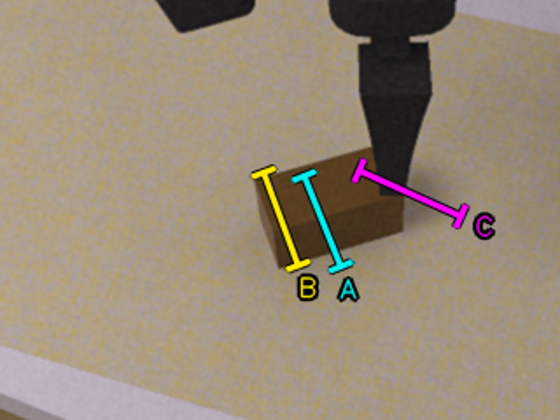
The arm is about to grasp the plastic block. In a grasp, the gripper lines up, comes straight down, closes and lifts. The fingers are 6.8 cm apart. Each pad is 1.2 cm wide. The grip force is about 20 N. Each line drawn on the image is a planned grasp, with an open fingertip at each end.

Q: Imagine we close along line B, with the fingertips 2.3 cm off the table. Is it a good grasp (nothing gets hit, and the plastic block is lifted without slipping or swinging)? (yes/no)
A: yes
